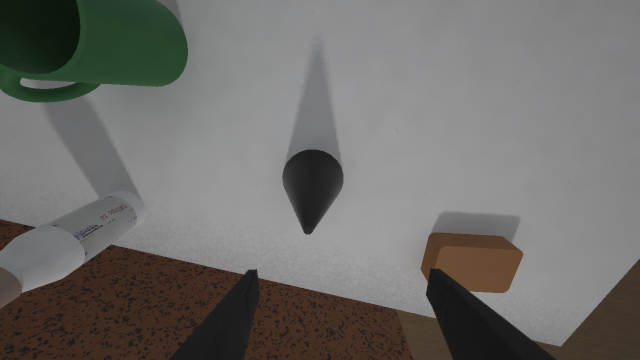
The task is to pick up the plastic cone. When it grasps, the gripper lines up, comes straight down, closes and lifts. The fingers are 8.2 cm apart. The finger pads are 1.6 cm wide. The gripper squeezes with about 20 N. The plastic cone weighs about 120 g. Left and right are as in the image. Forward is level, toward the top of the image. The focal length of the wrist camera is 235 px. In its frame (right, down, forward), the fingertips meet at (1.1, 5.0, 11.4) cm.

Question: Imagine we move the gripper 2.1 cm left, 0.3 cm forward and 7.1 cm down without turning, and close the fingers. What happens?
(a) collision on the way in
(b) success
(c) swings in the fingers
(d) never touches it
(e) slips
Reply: b
